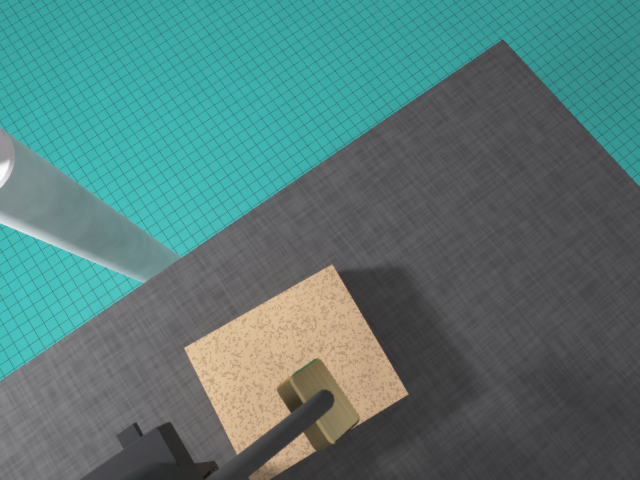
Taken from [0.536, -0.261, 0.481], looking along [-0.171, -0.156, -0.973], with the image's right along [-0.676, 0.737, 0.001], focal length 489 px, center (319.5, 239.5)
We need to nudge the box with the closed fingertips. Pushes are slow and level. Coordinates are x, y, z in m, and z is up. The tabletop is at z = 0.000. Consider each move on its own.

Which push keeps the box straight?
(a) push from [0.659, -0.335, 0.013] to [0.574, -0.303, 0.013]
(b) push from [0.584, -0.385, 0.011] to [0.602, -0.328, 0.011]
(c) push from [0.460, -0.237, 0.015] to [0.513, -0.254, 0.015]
(c)

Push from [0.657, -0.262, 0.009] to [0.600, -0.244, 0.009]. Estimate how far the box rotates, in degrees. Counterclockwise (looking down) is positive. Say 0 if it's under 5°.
14

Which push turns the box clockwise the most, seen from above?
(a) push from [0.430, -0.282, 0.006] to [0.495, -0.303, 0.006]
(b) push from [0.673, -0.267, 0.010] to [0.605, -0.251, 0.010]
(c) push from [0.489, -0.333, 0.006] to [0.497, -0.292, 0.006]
(c)

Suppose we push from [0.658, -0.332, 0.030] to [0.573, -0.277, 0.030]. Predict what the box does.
It slides along with almost no turn.

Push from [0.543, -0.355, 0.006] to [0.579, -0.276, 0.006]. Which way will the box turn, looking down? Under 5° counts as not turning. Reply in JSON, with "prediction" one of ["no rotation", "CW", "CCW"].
{"prediction": "CCW"}

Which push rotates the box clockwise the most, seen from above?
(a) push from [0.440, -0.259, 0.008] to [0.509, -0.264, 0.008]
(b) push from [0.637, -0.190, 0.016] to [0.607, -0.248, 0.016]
(b)

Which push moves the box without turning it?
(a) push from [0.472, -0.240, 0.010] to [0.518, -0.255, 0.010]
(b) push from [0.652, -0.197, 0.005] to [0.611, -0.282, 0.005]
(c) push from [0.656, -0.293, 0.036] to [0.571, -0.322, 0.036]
(a)
